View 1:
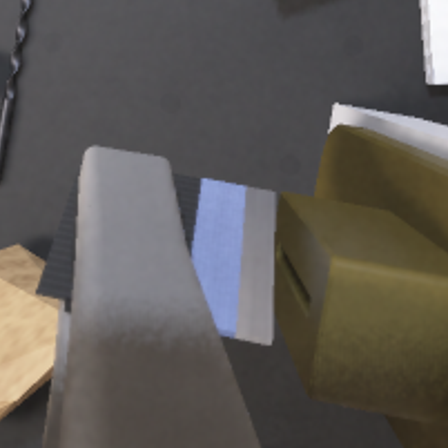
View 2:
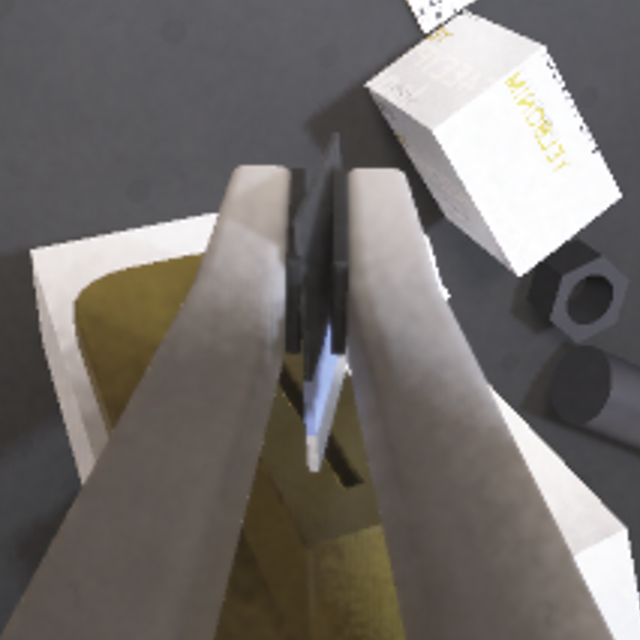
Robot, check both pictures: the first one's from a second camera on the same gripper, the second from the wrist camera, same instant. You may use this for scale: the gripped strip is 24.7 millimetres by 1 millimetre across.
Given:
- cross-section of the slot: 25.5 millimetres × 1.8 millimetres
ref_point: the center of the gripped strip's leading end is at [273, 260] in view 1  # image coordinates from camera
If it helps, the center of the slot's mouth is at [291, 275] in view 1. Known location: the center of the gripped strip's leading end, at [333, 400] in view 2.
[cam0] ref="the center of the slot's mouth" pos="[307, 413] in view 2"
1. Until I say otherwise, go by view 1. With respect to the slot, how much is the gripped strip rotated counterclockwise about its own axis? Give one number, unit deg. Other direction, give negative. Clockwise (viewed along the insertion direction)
-31
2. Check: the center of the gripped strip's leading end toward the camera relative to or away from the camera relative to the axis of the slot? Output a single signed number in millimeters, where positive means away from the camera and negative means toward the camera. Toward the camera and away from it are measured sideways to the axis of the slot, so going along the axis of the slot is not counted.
-3
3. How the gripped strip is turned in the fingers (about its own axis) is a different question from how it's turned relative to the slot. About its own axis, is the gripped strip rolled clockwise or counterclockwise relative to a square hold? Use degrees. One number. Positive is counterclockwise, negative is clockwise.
-9
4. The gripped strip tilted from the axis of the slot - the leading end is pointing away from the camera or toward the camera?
Toward
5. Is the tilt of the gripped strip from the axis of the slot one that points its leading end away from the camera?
No
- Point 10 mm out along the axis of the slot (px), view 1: [212, 260]
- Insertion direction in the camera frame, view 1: [0.98, 0.17, -0.07]
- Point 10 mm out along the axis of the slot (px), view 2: [303, 334]
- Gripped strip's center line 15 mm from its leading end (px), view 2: [325, 274]
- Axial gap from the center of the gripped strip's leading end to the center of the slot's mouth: 3 mm
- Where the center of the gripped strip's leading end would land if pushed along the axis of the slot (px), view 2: [334, 423]
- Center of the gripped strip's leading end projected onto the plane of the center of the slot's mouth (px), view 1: [297, 265]
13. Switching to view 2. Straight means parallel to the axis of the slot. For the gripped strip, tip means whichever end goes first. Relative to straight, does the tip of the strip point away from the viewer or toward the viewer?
toward
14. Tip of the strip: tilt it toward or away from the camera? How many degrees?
Away, 2°
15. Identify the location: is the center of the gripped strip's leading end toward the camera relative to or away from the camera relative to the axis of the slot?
Toward
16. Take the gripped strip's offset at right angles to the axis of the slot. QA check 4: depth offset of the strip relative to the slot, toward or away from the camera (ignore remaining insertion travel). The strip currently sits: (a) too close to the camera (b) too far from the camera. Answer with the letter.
a
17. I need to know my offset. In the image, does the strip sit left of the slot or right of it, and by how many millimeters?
Right of it, 3 mm
